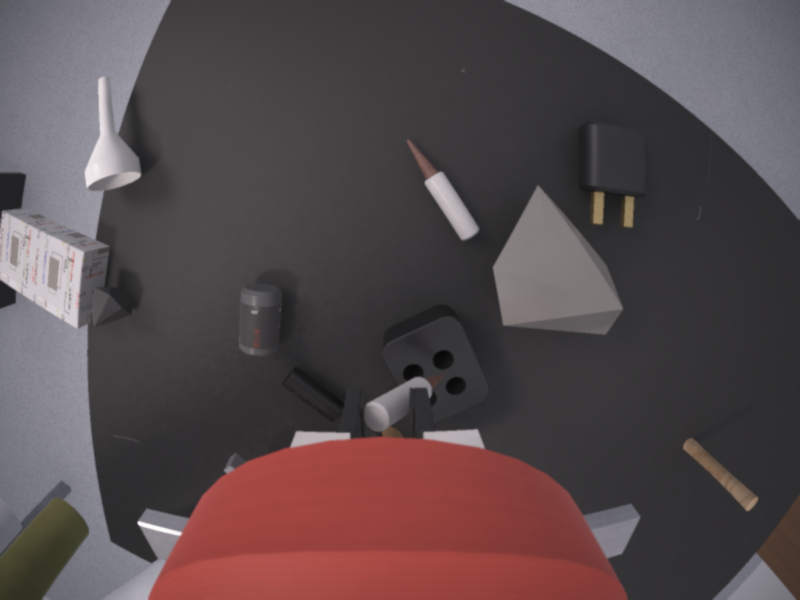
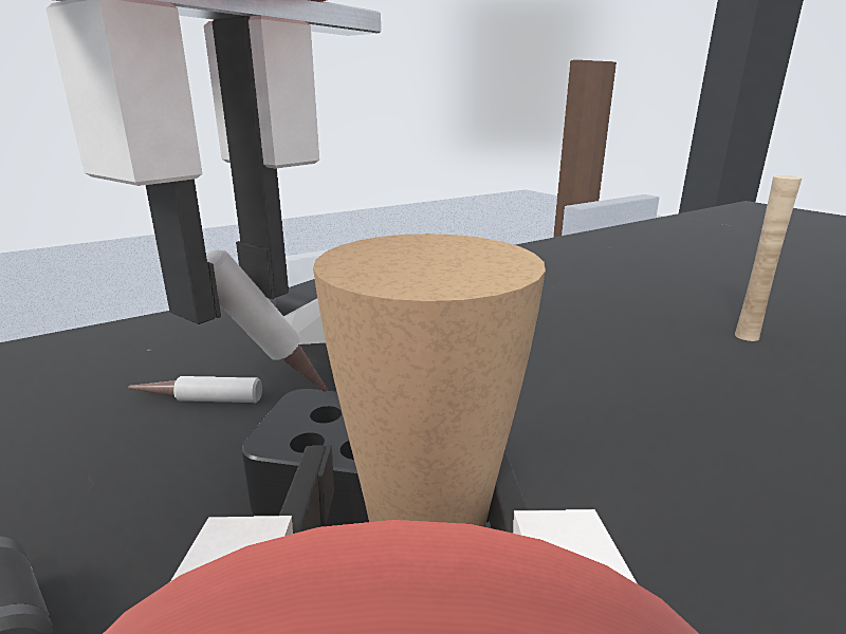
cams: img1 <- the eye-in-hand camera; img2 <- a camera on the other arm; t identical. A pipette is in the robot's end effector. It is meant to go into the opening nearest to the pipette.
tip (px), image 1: [441, 375]
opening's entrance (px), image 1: [443, 359]
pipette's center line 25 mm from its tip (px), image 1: [419, 390]
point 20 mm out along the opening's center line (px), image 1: [448, 376]
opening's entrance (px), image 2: [325, 414]
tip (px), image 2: [325, 390]
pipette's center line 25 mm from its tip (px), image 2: [283, 344]
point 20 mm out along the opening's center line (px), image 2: [321, 364]
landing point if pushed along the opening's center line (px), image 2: [327, 420]
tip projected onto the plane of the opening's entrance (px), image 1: [438, 365]
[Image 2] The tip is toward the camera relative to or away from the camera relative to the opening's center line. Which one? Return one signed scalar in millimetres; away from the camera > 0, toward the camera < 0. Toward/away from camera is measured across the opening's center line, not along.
-3.9
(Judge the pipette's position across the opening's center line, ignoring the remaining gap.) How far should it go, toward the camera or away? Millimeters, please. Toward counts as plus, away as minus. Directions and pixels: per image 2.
-3.9 mm
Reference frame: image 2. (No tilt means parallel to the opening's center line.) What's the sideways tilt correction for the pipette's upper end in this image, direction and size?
Right, 28.2°
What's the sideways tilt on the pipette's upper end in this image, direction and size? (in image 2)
Left, 28.2°
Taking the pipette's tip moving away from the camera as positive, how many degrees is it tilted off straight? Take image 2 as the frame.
15.6°
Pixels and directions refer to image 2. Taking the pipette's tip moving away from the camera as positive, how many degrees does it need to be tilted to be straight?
-15.6°
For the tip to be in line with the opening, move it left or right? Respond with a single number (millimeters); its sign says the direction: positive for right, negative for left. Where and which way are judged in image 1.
3.1
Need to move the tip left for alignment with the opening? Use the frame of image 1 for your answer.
no
